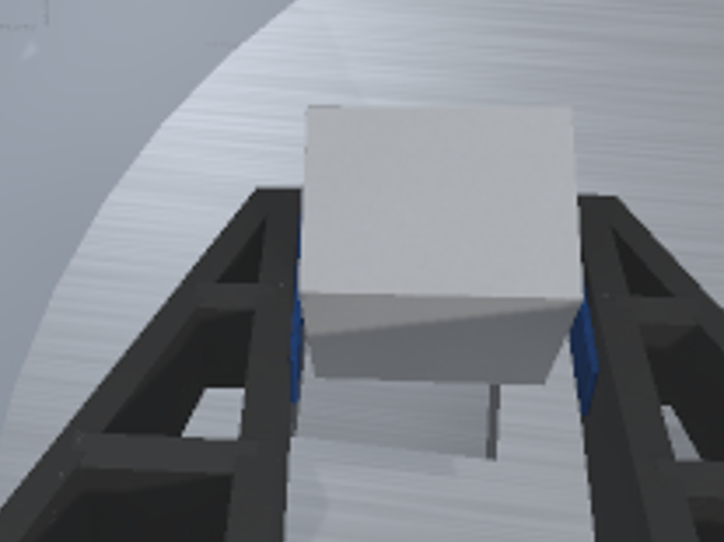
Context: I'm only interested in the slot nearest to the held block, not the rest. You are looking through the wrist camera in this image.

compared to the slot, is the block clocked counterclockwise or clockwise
counterclockwise
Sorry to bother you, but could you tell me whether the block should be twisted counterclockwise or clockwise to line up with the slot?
Clockwise
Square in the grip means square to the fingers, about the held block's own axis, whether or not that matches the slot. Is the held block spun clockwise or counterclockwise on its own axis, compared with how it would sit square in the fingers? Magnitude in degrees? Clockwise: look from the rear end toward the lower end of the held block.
Clockwise, 0.1°
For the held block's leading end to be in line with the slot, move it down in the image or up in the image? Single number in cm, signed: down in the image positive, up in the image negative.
0.06
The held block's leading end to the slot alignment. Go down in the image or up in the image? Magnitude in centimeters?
Down, 0.06 cm
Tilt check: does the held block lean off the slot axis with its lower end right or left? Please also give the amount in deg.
Right, 0.9°
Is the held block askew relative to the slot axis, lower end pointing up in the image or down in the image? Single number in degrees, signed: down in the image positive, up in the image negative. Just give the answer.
2.6
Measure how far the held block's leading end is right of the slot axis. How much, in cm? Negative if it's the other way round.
0.27
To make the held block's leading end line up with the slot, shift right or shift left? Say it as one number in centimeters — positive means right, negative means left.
-0.27
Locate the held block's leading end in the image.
(427, 299)
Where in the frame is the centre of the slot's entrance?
(397, 367)
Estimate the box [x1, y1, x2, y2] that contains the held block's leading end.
[314, 220, 543, 385]
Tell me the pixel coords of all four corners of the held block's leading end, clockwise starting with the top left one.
(321, 220), (536, 224), (543, 385), (314, 378)
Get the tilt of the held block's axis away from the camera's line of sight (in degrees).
19.6°
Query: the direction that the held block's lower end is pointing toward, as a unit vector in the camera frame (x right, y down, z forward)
[0.11, 0.42, 0.90]
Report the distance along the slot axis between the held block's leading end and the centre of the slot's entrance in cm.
Hard to tell from nearly end-on: probably 2.40 to 4.20 cm. A side view would help.
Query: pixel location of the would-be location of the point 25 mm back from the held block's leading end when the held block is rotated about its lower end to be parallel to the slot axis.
(441, 222)
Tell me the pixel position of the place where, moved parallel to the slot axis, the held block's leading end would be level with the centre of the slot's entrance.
(416, 363)
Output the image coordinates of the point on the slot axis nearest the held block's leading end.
(404, 305)
